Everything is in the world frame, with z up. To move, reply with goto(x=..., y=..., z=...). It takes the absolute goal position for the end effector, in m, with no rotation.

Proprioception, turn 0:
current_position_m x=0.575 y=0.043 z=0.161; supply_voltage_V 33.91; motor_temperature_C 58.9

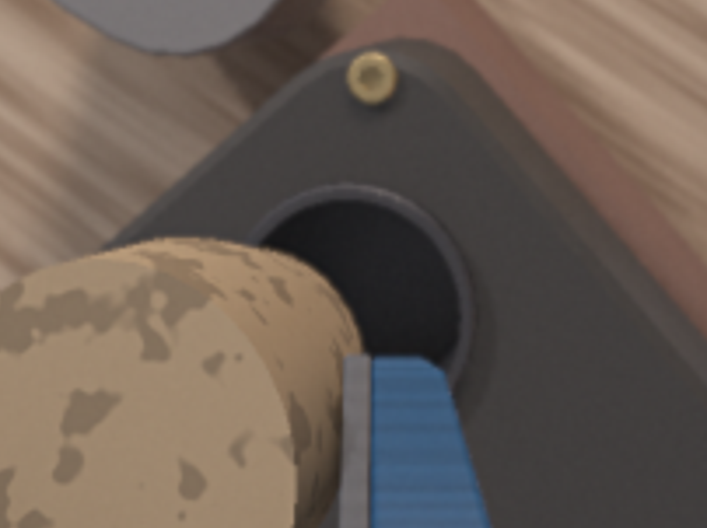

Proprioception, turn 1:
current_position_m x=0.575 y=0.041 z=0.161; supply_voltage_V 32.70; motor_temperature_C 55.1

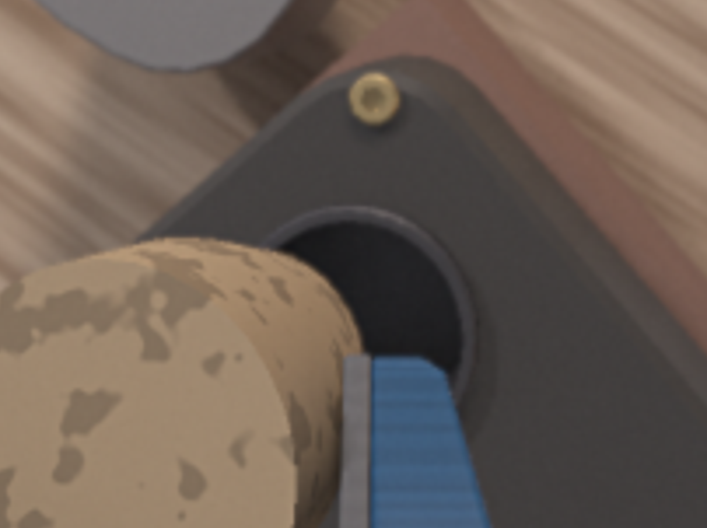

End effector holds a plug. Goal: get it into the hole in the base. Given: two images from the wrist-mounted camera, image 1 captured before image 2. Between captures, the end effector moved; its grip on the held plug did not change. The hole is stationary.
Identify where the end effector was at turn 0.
x=0.575 y=0.043 z=0.161
